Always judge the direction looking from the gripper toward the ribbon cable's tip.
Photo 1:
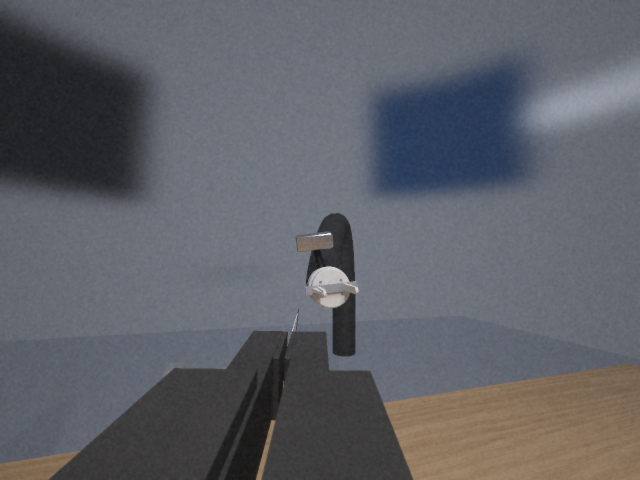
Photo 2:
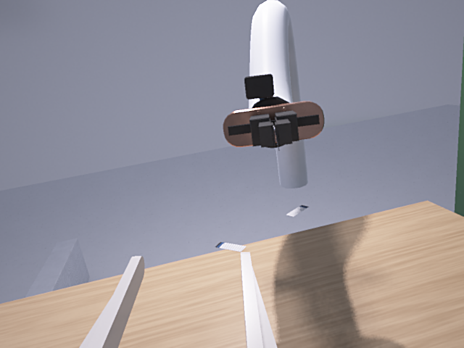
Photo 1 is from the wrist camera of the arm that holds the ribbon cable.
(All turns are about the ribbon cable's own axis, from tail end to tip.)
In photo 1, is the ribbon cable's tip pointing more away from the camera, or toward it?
Away
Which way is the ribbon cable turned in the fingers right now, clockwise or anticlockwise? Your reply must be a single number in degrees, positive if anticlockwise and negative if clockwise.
-5.4
